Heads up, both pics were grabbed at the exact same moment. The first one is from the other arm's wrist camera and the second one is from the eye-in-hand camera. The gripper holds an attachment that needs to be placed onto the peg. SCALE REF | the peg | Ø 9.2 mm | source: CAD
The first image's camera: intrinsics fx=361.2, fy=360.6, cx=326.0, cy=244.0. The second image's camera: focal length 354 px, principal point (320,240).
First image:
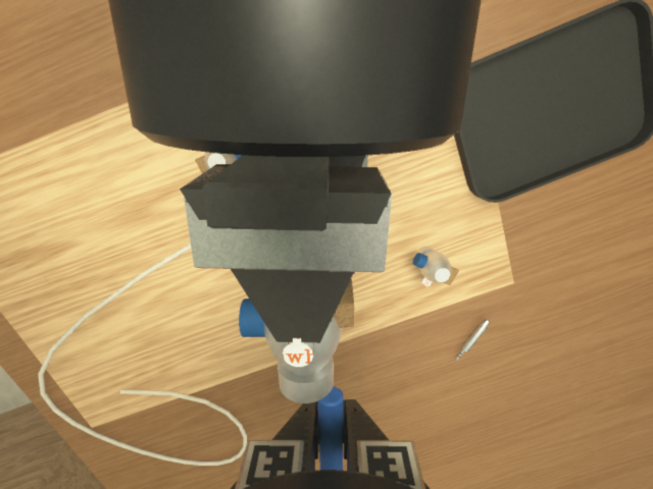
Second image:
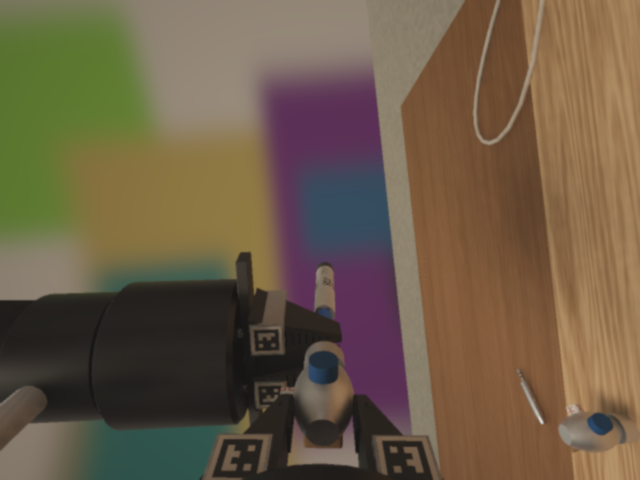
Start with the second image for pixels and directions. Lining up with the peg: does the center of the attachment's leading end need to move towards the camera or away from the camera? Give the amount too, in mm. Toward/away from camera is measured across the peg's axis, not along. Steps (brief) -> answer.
The second image: leading end at (324,357), peg at (324,364)
The first image: leading end at (306,381), peg at (330,394)
Let g be the gap along the axis, d the offset away from the second image's camera, and s the offset to the right in the second image
s ≈ 0.1 mm
In the second image it looks -3.2 mm out along the axis: 0.61 g + 0.8 d = -3.2
In the first image it looks -8.3 mm across the axis (right is positive): 1.0 d + 0.02 s = -8.3
Solving: g = 5.6 mm, d = -8.3 mm
So: 8.3 mm away
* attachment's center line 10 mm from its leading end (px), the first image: (305,359)
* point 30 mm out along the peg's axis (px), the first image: (329,324)
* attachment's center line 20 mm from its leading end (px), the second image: (323,386)
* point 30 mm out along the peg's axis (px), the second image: (323,409)
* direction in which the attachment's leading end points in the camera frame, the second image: [0.03, -0.30, 0.95]
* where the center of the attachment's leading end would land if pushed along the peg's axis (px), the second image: (324,350)
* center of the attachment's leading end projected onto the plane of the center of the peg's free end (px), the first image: (307,393)

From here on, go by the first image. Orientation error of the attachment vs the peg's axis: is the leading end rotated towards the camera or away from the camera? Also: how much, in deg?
1 degree away
